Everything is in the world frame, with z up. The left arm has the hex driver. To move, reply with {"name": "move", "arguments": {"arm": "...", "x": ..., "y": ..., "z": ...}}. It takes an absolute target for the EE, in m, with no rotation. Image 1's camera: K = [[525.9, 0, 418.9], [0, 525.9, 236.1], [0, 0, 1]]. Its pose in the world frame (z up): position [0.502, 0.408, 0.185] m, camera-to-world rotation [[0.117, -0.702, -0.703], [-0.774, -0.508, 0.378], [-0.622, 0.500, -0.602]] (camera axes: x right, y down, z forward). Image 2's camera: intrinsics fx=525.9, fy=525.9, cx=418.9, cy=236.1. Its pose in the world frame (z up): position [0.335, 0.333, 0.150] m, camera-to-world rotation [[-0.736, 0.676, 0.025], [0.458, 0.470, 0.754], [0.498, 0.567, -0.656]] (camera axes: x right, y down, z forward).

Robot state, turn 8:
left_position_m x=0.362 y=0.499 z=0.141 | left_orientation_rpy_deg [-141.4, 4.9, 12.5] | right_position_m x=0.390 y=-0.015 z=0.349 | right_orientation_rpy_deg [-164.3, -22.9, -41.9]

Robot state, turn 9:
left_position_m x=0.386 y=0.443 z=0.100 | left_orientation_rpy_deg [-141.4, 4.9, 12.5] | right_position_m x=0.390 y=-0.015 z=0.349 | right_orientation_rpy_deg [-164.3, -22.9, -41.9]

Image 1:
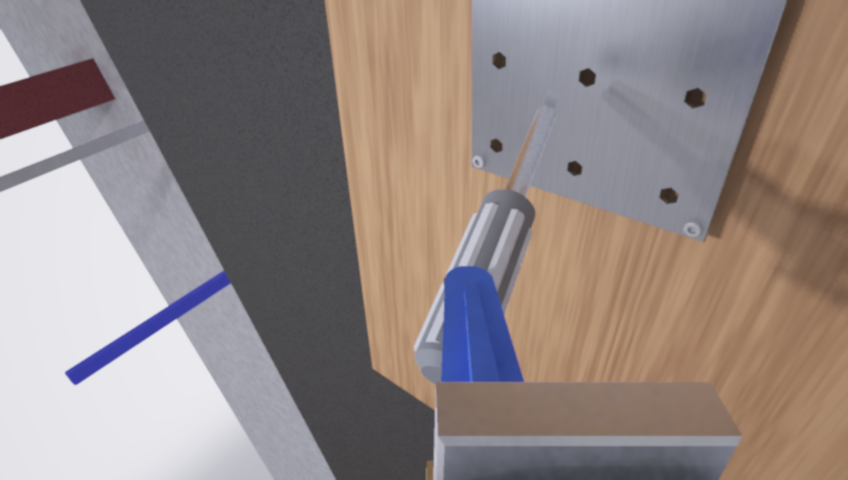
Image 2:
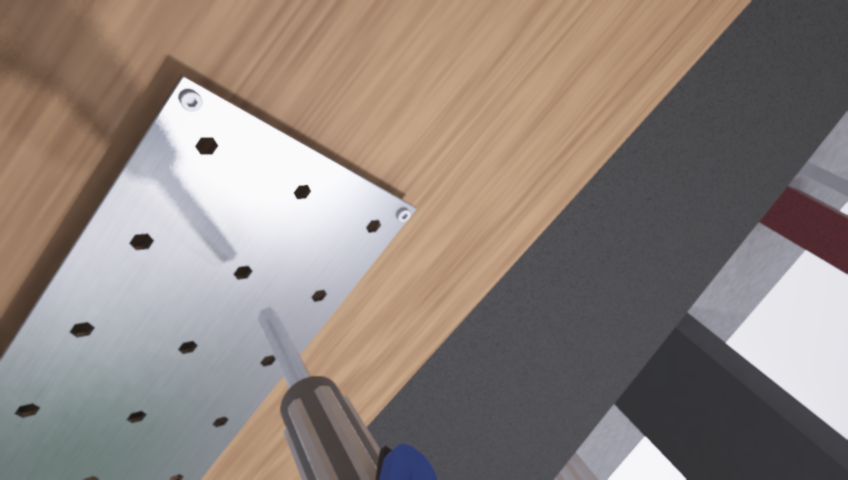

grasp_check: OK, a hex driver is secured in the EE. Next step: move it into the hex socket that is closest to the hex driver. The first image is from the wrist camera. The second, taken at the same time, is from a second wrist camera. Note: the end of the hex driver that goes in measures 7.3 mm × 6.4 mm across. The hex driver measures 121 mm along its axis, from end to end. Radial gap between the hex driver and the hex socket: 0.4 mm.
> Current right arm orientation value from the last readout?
[-164.3, -22.9, -41.9]
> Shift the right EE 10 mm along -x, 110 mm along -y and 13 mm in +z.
{"name": "move", "arguments": {"arm": "right", "x": 0.380, "y": -0.125, "z": 0.362}}
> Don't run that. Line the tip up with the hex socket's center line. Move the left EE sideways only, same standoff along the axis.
{"name": "move", "arguments": {"arm": "left", "x": 0.387, "y": 0.441, "z": 0.100}}
